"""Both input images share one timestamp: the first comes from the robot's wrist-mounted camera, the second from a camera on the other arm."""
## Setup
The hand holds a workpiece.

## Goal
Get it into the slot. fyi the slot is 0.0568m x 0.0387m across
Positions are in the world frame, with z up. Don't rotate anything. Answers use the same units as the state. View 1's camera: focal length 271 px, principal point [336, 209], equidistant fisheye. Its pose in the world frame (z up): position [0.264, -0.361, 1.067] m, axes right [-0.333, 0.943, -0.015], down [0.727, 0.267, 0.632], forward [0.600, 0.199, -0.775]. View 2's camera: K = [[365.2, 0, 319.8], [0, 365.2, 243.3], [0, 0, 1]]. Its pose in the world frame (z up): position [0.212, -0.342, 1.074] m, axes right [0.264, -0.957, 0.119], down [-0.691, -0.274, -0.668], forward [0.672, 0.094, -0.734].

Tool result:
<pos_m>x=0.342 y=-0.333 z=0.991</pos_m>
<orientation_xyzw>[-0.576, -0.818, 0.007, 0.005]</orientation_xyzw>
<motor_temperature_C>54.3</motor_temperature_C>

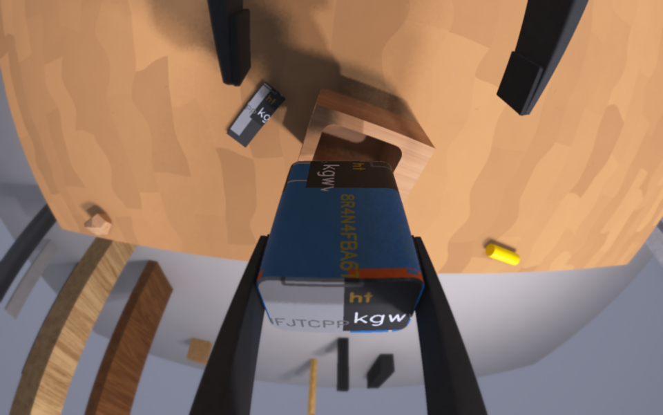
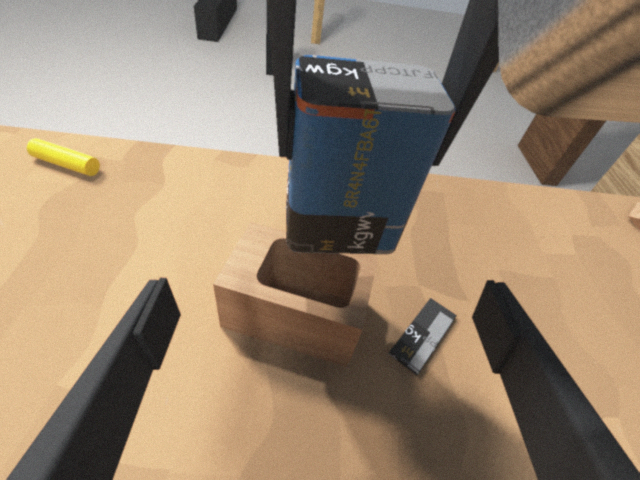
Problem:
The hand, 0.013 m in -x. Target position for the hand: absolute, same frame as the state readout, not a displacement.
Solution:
x=0.329 y=-0.333 z=0.991
